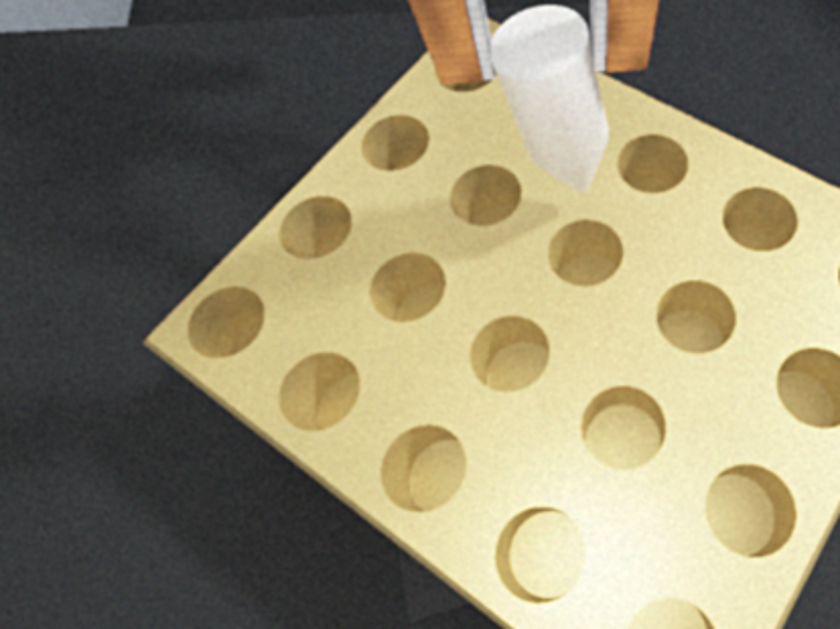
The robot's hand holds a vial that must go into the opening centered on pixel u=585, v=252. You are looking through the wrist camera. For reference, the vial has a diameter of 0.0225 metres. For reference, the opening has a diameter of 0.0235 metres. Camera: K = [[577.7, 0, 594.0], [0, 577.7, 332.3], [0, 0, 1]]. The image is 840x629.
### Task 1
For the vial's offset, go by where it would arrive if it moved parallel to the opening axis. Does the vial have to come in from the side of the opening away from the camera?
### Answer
Yes
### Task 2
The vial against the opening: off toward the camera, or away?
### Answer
away
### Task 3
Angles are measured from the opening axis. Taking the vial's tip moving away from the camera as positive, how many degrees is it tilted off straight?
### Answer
-3.1°
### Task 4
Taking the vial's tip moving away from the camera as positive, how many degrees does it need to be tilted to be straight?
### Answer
3.1°
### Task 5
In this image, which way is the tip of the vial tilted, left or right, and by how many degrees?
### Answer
Right, 6.9 degrees
